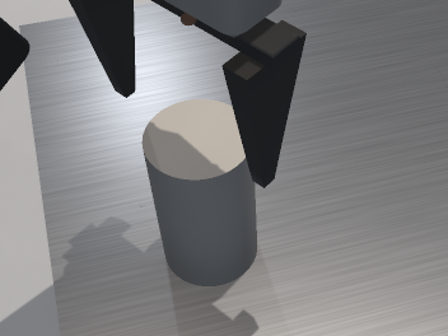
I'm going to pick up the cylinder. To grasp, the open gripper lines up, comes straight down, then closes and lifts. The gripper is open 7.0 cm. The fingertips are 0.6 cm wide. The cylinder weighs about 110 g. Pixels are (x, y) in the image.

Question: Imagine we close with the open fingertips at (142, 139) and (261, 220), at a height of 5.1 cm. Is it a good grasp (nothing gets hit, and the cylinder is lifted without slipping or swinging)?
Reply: Yes
